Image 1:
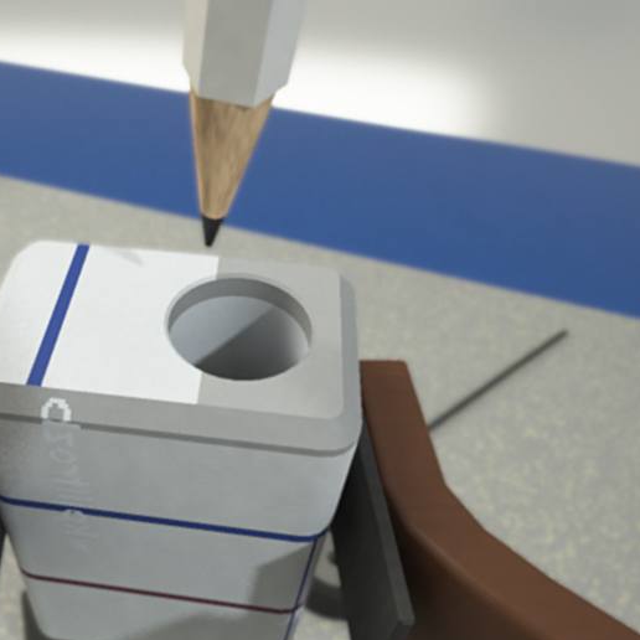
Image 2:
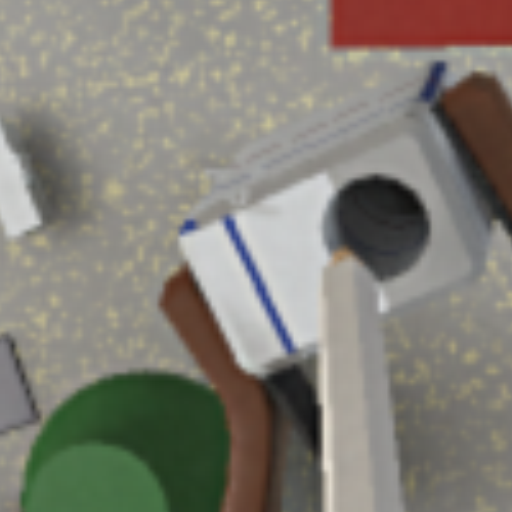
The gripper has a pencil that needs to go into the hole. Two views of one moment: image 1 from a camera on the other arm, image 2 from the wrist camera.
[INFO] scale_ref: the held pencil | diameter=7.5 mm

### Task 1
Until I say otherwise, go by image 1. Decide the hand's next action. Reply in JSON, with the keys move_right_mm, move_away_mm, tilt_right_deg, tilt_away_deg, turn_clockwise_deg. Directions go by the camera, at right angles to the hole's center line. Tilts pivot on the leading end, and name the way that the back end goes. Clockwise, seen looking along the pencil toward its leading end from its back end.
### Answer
{"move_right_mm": 3.3, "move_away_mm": -1.0, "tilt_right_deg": -4, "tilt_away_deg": 7, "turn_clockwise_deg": 0}
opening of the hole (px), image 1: (239, 323)
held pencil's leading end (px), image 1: (208, 244)
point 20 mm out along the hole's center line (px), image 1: (258, 132)
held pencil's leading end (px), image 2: (343, 247)
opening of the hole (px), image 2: (376, 228)
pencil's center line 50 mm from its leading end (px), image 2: (353, 382)
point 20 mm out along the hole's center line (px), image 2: (361, 263)
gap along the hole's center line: 8 mm
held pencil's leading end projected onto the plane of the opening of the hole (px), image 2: (349, 233)
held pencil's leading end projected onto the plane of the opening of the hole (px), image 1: (205, 312)
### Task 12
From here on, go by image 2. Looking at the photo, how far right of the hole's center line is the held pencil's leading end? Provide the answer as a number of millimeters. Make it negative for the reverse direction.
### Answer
-3
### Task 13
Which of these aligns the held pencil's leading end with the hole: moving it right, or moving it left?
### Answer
right
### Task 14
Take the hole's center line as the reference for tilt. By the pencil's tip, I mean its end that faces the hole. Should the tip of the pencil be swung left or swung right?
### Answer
It should be swung right.
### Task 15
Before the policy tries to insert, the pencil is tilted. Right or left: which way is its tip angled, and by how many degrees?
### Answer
Left, 7 degrees
